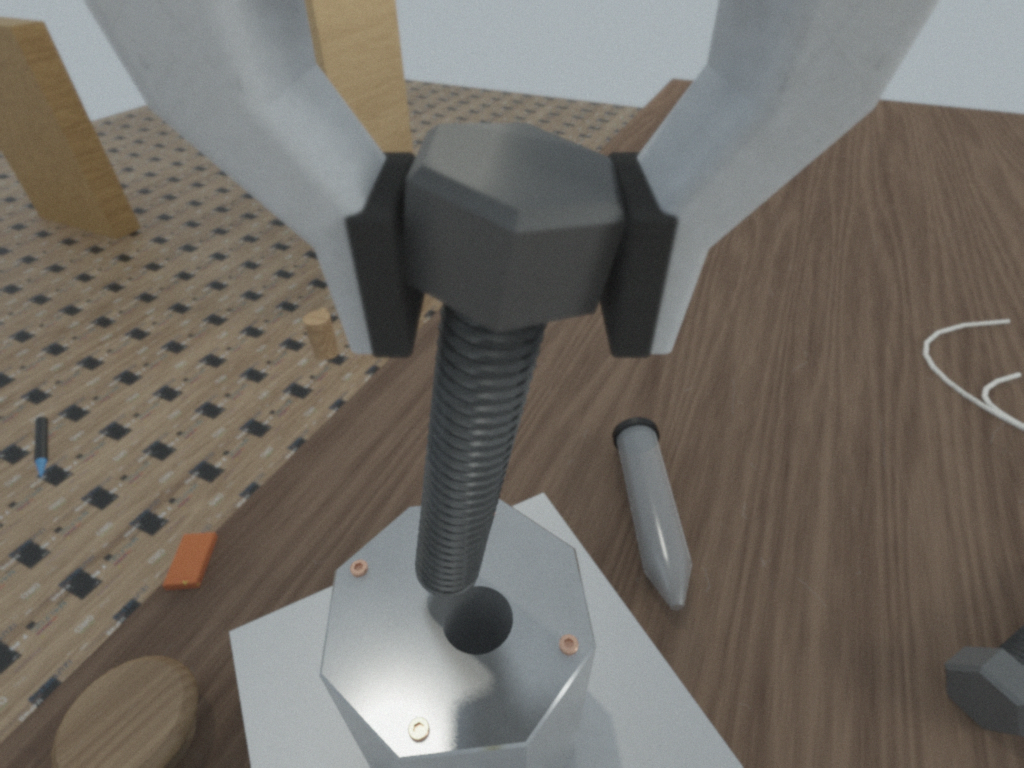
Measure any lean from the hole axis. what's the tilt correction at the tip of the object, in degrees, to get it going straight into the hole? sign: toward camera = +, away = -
+5°
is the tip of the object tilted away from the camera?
yes
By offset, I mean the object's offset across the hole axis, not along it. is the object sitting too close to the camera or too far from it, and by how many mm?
too far from the camera, 11.8 mm
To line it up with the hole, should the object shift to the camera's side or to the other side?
the camera's side
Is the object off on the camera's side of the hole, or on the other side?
the other side
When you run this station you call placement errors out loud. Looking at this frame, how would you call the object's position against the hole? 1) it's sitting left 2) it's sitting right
1
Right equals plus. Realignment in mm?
7.3 mm
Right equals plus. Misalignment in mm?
-7.3 mm
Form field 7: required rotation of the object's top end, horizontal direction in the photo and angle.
Left, 9°
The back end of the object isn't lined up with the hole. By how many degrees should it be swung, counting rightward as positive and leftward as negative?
-9°
